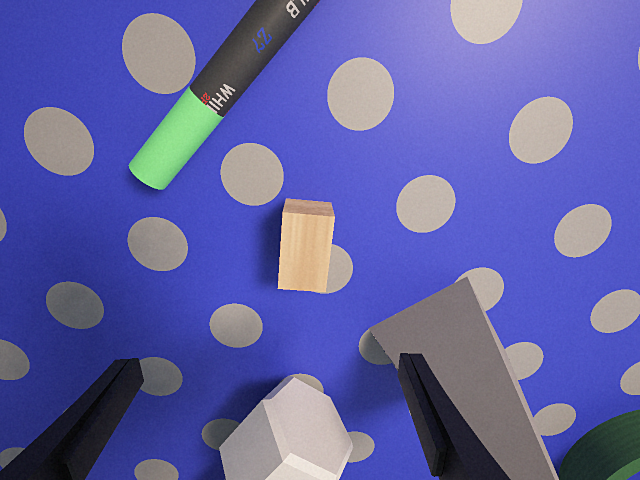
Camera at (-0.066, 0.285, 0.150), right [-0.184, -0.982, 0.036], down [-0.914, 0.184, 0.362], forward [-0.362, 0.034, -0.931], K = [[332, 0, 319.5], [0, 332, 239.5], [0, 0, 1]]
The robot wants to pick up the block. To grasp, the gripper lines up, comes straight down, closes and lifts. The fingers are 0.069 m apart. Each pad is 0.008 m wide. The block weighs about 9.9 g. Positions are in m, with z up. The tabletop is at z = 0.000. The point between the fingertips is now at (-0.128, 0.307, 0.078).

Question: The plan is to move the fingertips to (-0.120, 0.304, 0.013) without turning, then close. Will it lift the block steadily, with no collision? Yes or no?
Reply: Yes

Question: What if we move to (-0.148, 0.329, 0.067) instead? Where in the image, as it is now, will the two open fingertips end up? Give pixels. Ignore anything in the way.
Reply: (117, 402) and (329, 397)

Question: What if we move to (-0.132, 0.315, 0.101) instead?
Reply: (62, 469) and (390, 459)

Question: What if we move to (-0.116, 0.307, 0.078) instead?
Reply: (124, 333) and (393, 328)

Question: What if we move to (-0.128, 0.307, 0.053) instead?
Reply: (176, 315) and (379, 312)
